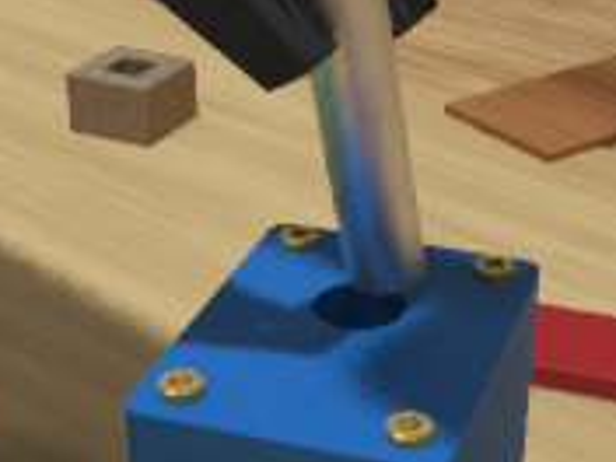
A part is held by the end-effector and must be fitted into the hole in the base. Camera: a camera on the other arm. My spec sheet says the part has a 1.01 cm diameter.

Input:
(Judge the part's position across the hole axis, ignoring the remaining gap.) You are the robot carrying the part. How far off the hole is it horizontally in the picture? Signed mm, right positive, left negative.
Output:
+3.6 mm
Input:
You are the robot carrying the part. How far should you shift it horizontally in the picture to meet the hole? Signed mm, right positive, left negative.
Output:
-3.6 mm
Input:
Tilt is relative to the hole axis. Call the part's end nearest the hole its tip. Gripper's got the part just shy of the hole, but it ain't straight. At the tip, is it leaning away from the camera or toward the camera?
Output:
Away
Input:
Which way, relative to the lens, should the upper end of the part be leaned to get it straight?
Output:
Away from the lens
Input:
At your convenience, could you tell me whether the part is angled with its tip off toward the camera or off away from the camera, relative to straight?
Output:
Away
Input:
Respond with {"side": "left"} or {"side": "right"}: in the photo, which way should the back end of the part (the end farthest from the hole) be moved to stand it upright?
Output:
{"side": "right"}
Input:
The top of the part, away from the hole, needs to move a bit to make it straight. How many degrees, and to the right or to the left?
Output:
9° to the right
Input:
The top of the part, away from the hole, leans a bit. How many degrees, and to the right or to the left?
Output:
9° to the left
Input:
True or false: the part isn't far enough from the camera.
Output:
False
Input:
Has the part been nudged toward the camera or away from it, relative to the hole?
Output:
Away from it
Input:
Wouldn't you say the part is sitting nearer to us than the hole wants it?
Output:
No
